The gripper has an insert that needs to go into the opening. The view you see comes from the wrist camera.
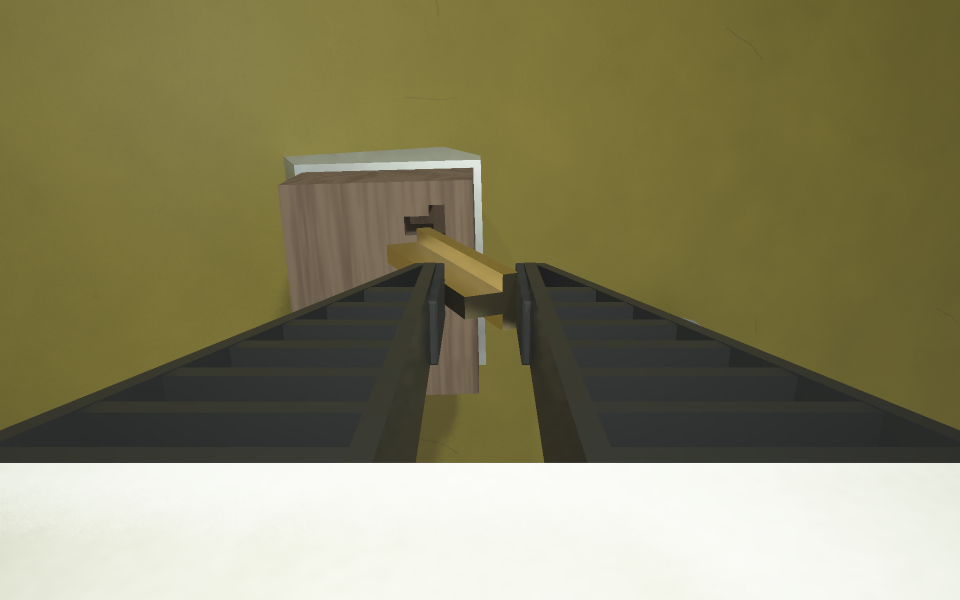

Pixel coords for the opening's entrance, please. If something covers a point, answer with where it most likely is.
x=424, y=225
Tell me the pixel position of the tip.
x=408, y=251
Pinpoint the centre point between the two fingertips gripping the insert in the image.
x=479, y=290
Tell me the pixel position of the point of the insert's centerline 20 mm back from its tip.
x=442, y=273
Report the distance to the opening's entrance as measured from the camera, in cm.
19.4 cm
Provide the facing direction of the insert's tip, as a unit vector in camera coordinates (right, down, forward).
[-0.42, -0.27, 0.87]
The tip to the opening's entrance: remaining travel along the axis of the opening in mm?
Hard to tell from nearly end-on: about 26 to 47 mm. A side view would settle it.
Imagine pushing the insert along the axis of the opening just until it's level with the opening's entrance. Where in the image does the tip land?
x=423, y=216
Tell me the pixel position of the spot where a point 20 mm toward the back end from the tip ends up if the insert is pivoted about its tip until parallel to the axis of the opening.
x=398, y=276
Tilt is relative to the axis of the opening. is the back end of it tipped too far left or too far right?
right
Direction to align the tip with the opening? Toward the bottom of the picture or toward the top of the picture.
Down
